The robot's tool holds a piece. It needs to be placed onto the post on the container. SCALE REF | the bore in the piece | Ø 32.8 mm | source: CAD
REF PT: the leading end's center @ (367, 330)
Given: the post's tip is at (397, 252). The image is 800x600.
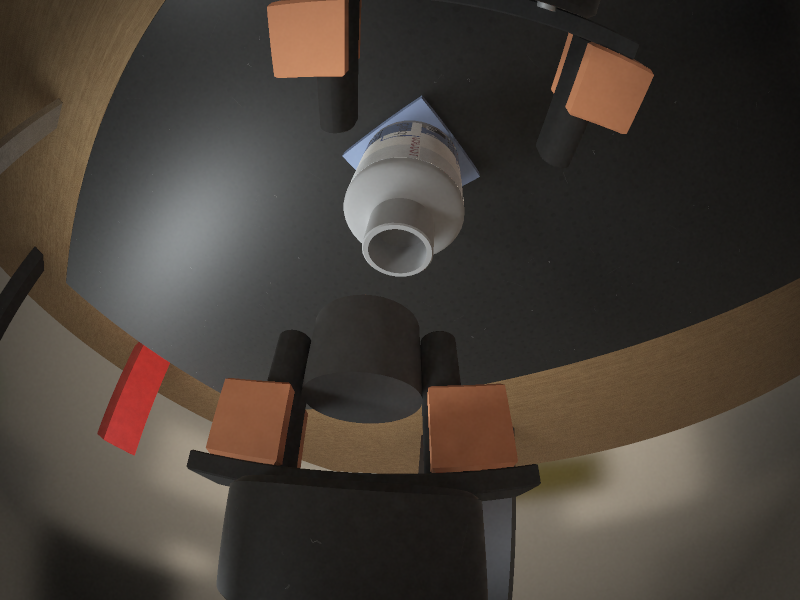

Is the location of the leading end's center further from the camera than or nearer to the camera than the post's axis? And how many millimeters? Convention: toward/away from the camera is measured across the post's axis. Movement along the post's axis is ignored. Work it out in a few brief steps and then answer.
Leading end at (367, 330), post at (397, 252)
Gap along the axis ≈ 43.3 mm
Pushed straight on, it lands at (383, 248)
Its miss has a component of 2.0 px nearer to the camera
Scale that way ≈ 1.68 px/mm
Offset = 2.0 / 1.68 = 1.2 mm
Final answer: 1.2 mm nearer
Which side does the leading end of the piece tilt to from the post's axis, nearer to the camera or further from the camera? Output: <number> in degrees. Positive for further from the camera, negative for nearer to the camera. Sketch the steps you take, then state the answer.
If it were straight, the piece would be seen about 57° from end-on
It's seen about 53° from end-on
Its back end leans 57 - 53 = 4° nearer to the camera, so its leading end points further from the camera
Final answer: 4
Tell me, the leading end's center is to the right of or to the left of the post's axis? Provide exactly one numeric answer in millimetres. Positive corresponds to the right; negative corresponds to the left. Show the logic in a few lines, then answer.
Leading end at (367, 330), post at (397, 252)
Gap along the axis ≈ 43.3 mm
Pushed straight on, it lands at (383, 248)
Its miss has a component of 14.4 px to the left
Scale that way ≈ 2.28 px/mm
Offset = 14.4 / 2.28 = 6.3 mm
Final answer: -6.3
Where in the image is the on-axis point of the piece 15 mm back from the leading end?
(364, 367)
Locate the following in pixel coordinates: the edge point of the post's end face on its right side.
(431, 258)
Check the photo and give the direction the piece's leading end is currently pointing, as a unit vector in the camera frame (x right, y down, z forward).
[0.00, -0.72, 0.69]
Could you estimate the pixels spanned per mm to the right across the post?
2.3
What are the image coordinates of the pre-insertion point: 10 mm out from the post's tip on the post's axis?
(394, 268)
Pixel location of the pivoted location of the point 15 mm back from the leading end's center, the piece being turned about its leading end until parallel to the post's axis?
(360, 368)
